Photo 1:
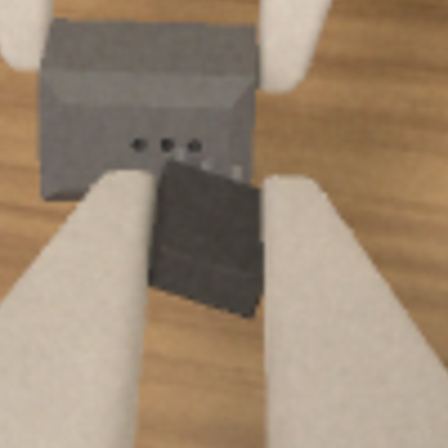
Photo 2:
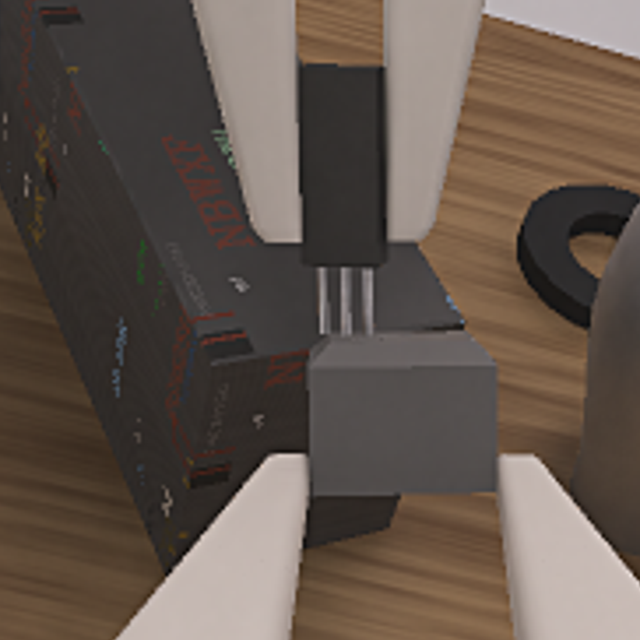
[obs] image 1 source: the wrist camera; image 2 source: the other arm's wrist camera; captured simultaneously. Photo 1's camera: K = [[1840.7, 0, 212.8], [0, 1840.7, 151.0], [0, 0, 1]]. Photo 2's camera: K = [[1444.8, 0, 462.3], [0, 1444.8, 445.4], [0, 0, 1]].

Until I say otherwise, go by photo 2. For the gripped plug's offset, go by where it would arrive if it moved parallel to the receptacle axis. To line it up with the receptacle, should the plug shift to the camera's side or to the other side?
the camera's side

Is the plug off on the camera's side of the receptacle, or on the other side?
the other side

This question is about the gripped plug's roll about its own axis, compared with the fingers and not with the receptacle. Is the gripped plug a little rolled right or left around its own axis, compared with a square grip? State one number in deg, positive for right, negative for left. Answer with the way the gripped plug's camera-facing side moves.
-18

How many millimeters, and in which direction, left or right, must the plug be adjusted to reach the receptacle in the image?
3.8 mm, right

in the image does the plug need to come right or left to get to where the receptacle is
right

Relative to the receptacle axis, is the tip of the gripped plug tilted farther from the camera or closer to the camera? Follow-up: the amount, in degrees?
5° farther

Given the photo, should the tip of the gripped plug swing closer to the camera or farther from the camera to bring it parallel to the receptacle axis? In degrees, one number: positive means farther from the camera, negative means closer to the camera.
-5

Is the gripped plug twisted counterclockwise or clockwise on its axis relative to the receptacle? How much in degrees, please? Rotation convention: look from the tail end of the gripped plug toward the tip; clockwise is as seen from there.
18° clockwise
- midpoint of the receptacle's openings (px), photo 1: (167, 146)
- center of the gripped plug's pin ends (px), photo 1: (208, 161)
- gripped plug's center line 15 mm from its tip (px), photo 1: (207, 221)
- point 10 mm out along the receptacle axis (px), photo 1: (163, 193)
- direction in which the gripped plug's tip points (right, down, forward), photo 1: [0.00, -0.33, 0.94]
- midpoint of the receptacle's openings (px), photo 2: (381, 337)
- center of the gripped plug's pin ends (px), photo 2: (346, 334)
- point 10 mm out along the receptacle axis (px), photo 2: (380, 244)
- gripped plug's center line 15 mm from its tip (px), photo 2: (343, 194)
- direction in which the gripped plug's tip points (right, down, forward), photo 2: [0.00, 0.96, 0.28]
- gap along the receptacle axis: 0.2 mm
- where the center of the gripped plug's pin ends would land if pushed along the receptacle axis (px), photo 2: (346, 336)
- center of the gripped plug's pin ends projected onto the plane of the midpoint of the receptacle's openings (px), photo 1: (208, 160)
